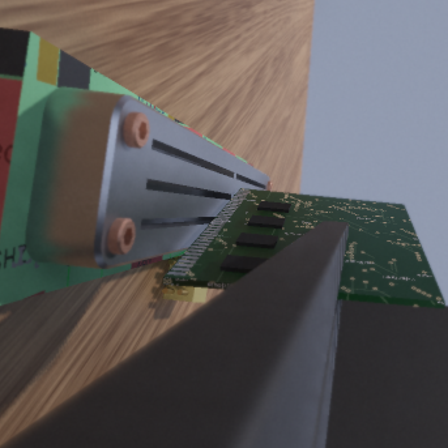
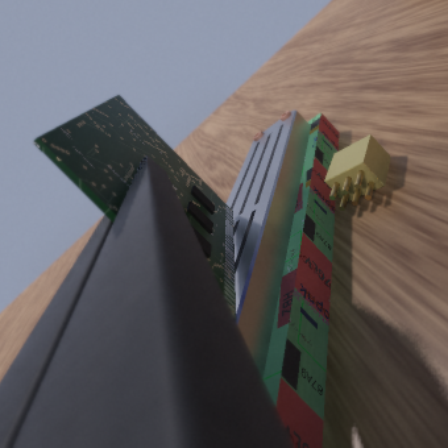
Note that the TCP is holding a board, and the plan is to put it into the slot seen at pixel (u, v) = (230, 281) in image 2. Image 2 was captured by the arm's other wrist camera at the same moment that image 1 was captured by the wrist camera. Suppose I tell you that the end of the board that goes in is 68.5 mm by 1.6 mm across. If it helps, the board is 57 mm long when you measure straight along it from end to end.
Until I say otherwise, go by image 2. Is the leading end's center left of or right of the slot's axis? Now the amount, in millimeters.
Right, 4.6 mm

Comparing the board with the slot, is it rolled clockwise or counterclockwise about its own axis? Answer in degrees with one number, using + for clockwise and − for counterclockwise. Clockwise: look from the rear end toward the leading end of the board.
-18

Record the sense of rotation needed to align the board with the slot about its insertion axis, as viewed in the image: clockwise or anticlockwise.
clockwise

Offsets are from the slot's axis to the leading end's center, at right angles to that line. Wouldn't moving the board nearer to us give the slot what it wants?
Yes

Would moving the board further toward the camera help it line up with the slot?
Yes

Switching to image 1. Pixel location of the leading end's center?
[211, 223]

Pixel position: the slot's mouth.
[197, 221]

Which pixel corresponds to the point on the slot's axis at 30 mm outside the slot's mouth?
[313, 233]

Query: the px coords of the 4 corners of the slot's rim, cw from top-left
[143, 218], [228, 216], [227, 222], [142, 229]

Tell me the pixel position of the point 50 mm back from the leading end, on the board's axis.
[393, 240]

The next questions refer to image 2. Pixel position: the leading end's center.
[232, 259]

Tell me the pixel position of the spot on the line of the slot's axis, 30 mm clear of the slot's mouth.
[153, 201]

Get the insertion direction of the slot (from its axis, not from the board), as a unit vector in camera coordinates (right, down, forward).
[0.69, 0.72, 0.07]

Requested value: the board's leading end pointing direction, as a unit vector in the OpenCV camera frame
[0.70, 0.71, 0.06]

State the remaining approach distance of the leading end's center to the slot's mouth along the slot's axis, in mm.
1.9 mm

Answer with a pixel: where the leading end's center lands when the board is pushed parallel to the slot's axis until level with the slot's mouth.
[237, 264]

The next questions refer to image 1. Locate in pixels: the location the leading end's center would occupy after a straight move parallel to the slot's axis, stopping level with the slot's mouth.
[204, 222]
